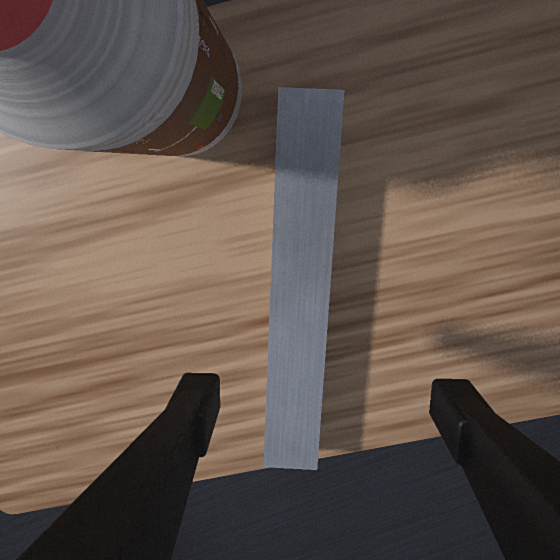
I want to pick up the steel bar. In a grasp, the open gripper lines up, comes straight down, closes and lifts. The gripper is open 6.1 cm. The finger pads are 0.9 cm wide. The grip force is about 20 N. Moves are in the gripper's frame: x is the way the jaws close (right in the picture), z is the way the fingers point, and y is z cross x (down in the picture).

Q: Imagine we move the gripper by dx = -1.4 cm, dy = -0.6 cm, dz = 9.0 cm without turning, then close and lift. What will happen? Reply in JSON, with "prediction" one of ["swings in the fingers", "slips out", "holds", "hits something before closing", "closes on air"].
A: {"prediction": "holds"}

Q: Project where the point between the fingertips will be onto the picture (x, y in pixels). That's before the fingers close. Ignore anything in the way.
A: (283, 291)

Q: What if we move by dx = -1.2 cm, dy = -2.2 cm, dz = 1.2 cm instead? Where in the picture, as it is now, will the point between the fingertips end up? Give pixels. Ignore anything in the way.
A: (285, 308)

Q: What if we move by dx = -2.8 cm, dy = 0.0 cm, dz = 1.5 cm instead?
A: (233, 370)

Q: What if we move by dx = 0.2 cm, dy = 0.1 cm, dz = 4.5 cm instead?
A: (321, 341)

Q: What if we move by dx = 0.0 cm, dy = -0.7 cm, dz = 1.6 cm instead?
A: (322, 350)
